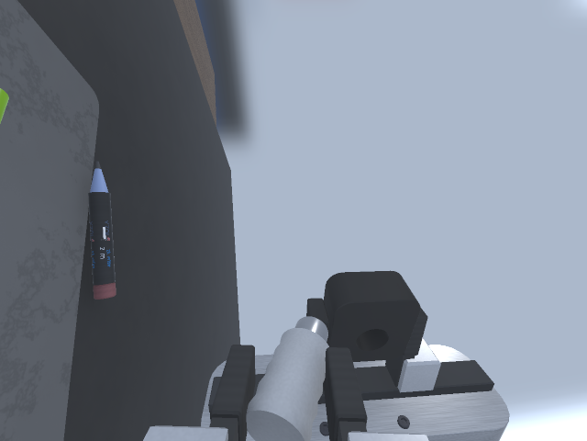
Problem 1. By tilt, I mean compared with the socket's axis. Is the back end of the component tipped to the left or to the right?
left
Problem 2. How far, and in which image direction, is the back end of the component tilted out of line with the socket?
21° to the left
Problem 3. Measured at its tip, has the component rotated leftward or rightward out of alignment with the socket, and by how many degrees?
Rightward, 21°
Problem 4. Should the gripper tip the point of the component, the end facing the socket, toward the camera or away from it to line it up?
Toward the camera
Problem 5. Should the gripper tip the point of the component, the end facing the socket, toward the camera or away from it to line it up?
Toward the camera
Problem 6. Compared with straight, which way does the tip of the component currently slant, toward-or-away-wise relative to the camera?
Away from the camera
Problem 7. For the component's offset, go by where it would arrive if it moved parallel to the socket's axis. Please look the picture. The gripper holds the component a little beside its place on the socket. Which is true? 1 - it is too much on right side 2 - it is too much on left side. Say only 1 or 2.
2
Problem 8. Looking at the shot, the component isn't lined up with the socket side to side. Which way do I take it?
Right
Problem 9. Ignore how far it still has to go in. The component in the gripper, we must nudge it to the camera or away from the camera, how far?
Away from the camera, 20.4 mm.
